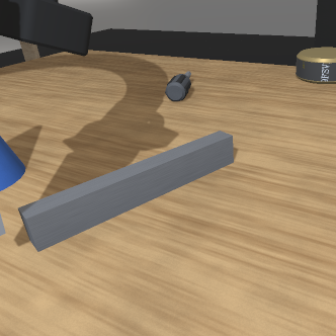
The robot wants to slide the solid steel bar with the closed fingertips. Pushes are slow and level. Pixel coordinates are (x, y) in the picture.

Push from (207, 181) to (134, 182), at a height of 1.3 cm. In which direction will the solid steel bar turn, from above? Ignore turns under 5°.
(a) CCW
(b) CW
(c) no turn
c
